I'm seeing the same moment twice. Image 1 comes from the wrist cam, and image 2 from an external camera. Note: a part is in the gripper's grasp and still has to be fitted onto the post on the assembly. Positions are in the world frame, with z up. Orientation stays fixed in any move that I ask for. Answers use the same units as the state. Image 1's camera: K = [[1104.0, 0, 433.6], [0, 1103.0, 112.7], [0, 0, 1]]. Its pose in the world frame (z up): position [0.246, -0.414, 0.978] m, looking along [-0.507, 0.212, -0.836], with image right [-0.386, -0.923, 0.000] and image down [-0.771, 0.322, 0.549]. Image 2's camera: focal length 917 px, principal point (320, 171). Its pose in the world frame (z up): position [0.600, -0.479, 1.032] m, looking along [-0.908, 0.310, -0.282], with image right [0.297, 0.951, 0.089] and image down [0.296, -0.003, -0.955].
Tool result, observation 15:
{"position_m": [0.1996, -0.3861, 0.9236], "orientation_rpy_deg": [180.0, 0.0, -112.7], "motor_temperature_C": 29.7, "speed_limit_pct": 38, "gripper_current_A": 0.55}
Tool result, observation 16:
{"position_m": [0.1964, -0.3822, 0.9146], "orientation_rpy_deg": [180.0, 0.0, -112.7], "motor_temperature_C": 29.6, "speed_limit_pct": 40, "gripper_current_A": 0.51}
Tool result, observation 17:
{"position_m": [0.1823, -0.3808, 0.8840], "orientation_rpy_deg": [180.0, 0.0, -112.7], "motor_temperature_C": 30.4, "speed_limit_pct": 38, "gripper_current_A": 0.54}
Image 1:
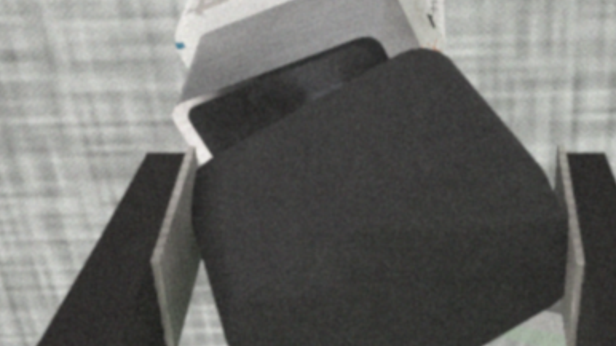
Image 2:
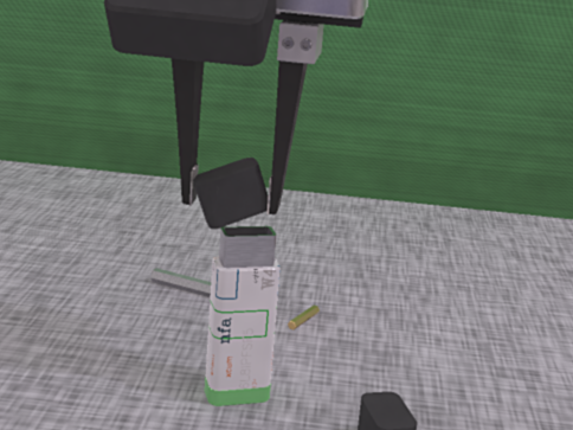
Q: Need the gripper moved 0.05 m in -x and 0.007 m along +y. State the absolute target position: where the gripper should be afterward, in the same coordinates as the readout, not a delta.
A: [0.1323, -0.3738, 0.8840]
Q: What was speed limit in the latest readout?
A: 38%
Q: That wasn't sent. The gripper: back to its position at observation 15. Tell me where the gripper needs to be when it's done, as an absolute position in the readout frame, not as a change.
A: [0.1996, -0.3861, 0.9236]
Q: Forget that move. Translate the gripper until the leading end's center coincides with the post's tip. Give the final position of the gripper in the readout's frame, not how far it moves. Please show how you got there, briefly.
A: Now at [0.1823, -0.3808, 0.8840]
Move by [0.0043, 0.0045, -0.0073]
x: 0.1823 + 0.0043 = 0.1866
y: -0.3808 + 0.0045 = -0.3763
z: 0.8840 - 0.0073 = 0.8767
So: [0.1866, -0.3763, 0.8767]
